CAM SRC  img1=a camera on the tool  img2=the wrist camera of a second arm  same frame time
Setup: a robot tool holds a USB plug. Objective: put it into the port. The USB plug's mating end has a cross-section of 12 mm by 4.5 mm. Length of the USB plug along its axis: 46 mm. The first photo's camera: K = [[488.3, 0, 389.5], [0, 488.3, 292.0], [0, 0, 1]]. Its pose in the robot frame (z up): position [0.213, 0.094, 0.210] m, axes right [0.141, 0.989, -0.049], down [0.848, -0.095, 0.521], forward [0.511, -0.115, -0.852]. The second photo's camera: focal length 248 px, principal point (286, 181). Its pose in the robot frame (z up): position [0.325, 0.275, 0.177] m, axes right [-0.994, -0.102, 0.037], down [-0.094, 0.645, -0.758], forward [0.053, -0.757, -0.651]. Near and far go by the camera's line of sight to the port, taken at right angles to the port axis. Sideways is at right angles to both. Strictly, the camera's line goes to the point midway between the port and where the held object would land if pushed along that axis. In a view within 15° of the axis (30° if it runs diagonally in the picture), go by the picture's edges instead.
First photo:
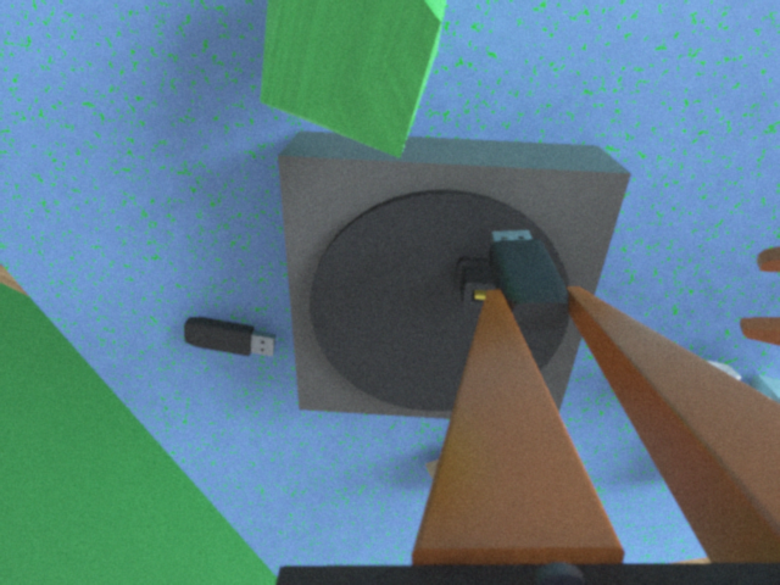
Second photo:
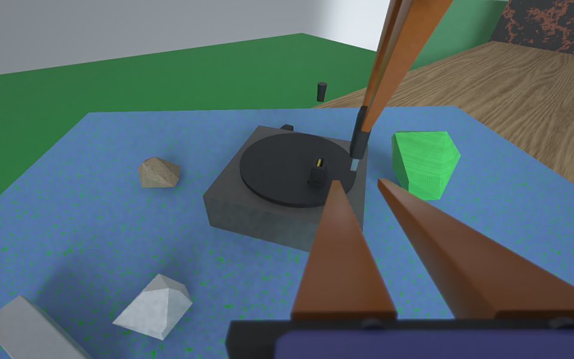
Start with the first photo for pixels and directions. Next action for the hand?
Roll the USB plug 6 deg clockwise, as seen from its rear end. Shift the USB plug 12.2 mm left and 22.7 mm away from the camera. Then push it straight in.
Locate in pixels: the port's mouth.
(489, 296)
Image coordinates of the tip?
(509, 236)
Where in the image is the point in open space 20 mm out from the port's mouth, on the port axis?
(496, 329)
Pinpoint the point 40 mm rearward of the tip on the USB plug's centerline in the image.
(534, 302)
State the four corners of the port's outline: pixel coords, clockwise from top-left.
(472, 289), (507, 291), (505, 303), (470, 301)
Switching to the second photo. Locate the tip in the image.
(352, 166)
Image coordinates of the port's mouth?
(320, 162)
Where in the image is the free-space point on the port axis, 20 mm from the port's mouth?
(323, 140)
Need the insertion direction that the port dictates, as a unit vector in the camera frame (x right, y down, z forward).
[-0.04, 0.76, 0.65]
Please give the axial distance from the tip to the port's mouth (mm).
3.7 mm
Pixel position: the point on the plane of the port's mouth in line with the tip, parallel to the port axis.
(351, 170)
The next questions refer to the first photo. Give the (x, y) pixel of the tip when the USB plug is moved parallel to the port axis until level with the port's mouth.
(507, 232)
